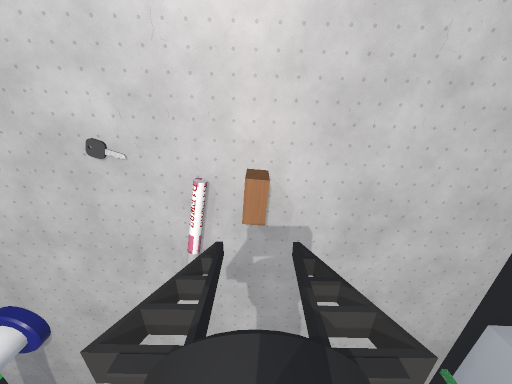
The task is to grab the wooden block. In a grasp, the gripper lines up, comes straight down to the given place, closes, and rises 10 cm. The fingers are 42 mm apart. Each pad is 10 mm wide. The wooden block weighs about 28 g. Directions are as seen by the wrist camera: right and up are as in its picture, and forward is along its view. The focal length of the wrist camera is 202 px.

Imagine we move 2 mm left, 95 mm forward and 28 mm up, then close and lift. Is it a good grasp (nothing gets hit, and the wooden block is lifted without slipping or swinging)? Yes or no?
Yes

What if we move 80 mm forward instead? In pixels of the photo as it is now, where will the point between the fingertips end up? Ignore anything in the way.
(257, 226)

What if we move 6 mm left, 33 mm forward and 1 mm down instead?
(250, 237)

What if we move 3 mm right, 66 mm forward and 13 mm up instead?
(260, 214)

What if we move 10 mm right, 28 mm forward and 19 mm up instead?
(271, 212)

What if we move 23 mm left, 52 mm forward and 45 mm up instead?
(230, 179)

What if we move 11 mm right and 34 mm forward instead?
(271, 236)

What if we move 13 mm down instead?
(257, 269)

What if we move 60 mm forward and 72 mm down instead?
(257, 310)
